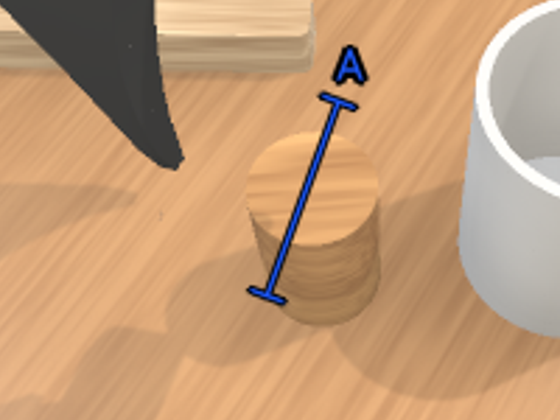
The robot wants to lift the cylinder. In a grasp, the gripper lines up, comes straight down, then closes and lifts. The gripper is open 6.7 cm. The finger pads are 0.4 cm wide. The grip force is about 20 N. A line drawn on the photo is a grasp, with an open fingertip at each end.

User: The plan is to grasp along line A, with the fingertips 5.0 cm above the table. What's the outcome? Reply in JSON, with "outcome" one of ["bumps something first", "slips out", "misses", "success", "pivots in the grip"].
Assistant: {"outcome": "success"}
